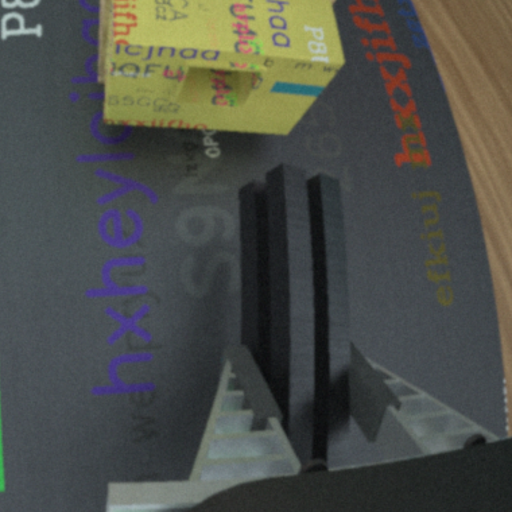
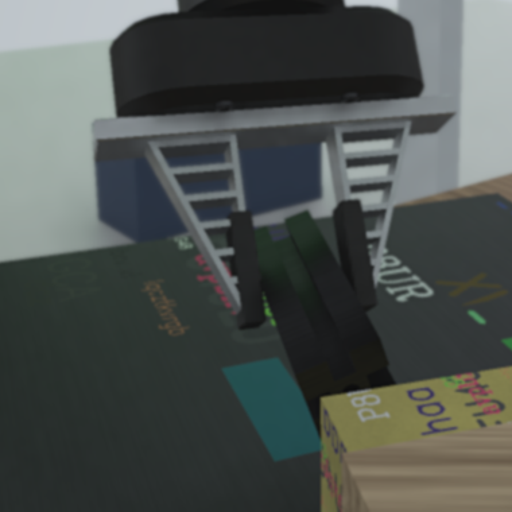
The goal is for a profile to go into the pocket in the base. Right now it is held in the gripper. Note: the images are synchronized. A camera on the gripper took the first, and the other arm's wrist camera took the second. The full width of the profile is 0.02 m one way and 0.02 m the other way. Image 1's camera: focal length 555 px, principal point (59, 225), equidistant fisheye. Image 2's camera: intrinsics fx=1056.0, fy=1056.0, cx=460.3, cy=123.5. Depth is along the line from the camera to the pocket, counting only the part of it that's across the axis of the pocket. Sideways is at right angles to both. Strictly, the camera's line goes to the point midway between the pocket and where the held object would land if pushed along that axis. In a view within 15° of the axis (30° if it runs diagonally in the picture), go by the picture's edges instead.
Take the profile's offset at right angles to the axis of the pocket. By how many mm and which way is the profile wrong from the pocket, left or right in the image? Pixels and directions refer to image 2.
16.4 mm left
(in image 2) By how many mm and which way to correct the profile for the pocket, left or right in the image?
16.4 mm right
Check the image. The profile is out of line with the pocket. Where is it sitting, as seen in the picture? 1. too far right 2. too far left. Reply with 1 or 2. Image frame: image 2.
2
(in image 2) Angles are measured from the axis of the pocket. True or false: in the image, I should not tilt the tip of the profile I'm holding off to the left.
True
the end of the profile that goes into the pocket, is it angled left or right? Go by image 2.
left
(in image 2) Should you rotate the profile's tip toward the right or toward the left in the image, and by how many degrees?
Toward the right, 2°
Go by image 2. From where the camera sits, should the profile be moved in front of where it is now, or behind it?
behind
